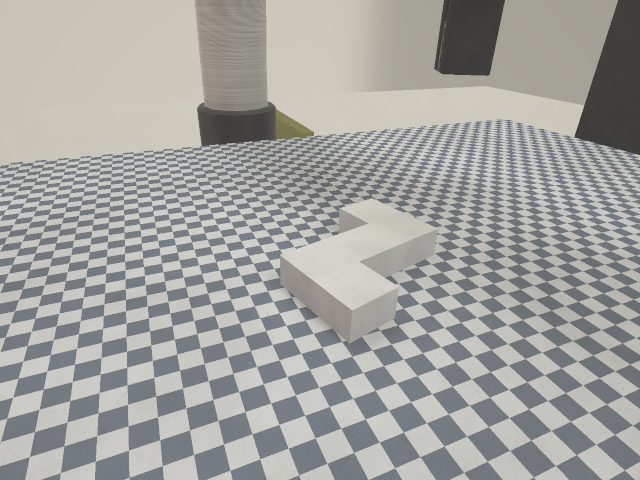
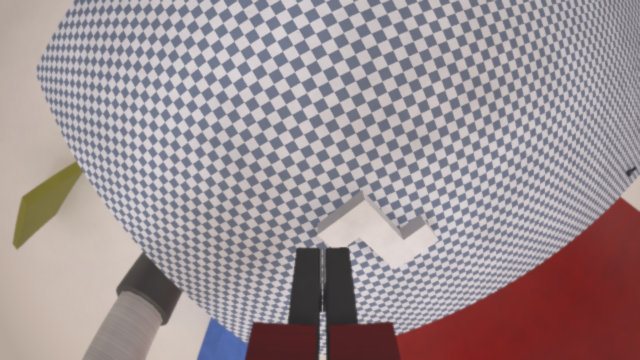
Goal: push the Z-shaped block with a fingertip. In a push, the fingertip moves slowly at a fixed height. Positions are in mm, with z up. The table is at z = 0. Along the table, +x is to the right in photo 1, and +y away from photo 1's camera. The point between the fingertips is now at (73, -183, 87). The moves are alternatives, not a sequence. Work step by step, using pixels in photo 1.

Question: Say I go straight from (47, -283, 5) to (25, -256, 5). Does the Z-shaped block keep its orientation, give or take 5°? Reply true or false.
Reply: Center of mass: (363, 255)
Path: (431, 337) to (366, 294)
Looking along the push, its line passes 19 mm left of the center of mass.
Pushing on the left turns it clockwise.
Answer: false

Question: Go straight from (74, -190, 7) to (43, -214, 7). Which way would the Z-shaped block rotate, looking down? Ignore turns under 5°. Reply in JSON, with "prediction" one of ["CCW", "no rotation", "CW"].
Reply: Center of mass: (363, 255)
Path: (440, 224) to (392, 244)
Looking along the push, its line passes 1 mm right of the center of mass.
That leaves almost no lever to turn it.
Answer: {"prediction": "no rotation"}

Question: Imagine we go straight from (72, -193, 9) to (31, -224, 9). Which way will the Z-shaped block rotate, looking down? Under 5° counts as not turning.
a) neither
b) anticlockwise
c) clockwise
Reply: Center of mass: (363, 255)
Path: (437, 223) to (372, 250)
The line of the push goes through the center of mass.
That leaves almost no lever to turn it.
Answer: a
